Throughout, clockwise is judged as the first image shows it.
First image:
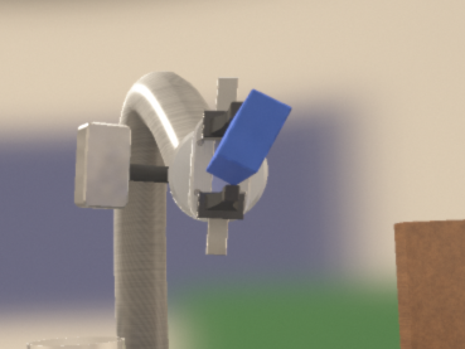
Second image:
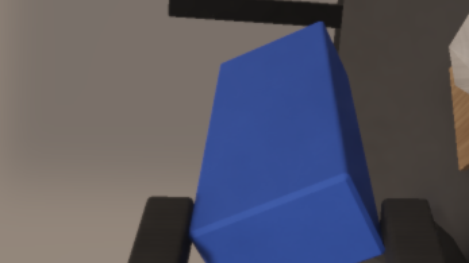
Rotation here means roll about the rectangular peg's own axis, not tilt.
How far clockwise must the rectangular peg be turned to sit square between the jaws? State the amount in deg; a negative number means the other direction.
-25
